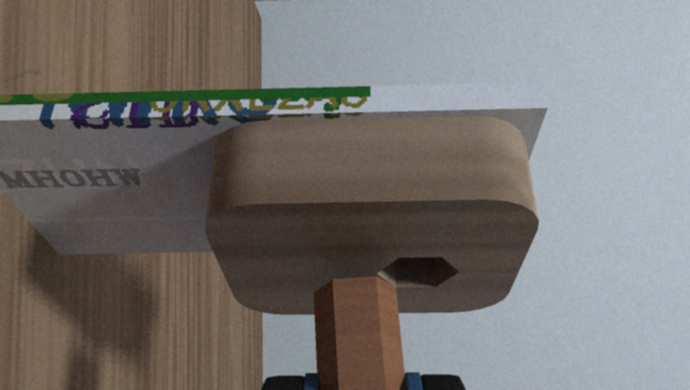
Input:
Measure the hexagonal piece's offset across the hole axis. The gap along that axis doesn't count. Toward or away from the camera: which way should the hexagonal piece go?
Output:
Away from the camera
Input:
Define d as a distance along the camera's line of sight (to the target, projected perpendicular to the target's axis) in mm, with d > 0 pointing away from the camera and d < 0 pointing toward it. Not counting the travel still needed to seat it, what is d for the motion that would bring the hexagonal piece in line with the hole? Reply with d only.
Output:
1.6
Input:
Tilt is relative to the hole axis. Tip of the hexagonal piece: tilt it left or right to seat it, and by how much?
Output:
Right by 3°
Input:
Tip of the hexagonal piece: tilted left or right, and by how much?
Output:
Left by 3°
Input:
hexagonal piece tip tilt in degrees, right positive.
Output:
-3
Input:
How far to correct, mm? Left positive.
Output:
-9.1 mm
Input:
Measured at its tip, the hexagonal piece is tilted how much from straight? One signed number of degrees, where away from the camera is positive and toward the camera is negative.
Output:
-5°
